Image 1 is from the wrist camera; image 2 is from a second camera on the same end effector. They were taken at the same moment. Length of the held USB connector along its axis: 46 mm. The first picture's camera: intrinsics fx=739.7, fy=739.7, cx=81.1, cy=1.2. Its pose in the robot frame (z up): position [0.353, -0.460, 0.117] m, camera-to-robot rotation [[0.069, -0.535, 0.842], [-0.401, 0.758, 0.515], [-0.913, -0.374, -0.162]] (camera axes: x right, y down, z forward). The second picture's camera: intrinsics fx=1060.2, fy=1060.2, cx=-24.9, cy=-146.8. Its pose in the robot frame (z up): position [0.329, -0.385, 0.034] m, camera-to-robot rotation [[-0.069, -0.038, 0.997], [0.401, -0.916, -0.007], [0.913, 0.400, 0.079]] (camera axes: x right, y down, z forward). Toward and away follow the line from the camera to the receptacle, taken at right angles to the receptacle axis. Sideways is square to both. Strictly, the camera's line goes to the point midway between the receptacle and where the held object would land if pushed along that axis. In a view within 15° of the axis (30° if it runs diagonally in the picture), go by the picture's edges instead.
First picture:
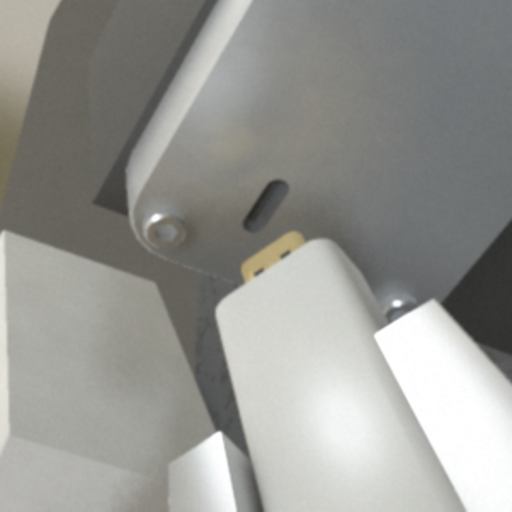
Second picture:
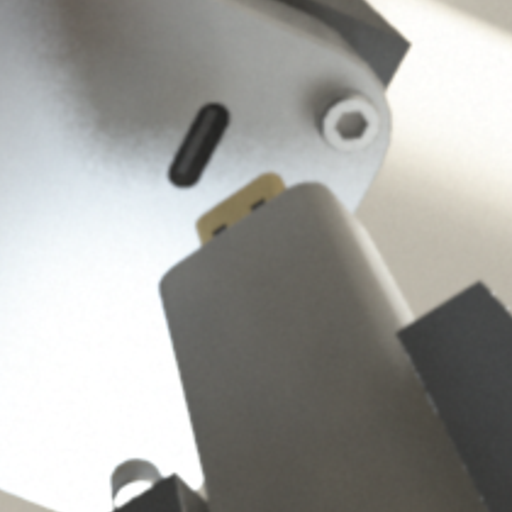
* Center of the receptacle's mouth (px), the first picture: (265, 206)
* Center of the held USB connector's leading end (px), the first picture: (271, 253)
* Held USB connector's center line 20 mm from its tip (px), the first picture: (325, 390)
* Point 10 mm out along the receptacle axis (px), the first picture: (285, 262)
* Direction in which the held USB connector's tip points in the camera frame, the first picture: [0.00, -0.30, 0.95]
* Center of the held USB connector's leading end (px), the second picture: (238, 203)
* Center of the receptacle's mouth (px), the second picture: (198, 146)
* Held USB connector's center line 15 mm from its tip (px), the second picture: (291, 339)
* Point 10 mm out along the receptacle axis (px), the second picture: (224, 204)
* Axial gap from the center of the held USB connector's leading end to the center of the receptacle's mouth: 9.0 mm
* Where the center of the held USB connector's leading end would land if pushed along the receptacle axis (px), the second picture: (214, 151)
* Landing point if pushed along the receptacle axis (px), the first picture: (255, 203)

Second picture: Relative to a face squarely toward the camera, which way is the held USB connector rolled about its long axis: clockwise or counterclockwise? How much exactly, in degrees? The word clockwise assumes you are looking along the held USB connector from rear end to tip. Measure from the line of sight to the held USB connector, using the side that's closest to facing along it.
18° counterclockwise

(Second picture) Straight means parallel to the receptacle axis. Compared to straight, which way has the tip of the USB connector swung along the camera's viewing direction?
Toward the camera

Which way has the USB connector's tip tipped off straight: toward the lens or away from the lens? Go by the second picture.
Toward the lens, by 5°.

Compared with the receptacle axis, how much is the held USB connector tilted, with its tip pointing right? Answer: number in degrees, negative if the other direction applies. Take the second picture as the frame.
+2

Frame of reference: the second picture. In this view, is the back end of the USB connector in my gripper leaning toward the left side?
Yes

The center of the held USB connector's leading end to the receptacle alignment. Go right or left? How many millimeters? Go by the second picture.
1.1 mm left

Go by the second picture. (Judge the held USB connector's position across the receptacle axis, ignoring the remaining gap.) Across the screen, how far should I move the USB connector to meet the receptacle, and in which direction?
1.1 mm to the left

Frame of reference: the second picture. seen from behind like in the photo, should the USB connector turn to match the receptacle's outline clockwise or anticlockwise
anticlockwise

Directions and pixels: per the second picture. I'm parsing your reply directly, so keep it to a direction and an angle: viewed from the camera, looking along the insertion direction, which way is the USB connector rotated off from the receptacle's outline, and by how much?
clockwise 26°

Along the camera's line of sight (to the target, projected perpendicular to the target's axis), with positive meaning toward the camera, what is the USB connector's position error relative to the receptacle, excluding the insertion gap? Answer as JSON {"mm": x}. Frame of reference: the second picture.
{"mm": -1.0}

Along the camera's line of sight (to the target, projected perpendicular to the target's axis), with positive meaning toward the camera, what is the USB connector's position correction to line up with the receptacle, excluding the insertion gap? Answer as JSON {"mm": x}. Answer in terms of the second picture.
{"mm": 1.0}

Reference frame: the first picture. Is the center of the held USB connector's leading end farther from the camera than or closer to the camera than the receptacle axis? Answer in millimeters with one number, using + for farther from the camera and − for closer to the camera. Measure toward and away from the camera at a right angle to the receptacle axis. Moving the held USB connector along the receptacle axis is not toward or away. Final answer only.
-0.9
